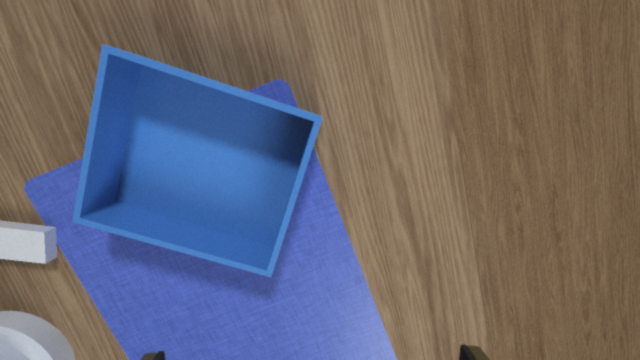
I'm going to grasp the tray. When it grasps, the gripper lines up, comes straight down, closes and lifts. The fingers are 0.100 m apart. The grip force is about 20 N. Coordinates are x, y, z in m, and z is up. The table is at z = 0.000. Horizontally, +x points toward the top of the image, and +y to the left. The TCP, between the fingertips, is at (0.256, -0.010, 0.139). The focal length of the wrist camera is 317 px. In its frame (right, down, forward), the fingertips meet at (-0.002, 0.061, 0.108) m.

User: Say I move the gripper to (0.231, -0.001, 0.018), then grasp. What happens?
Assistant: A finger catches its edge, and pushes it aside.
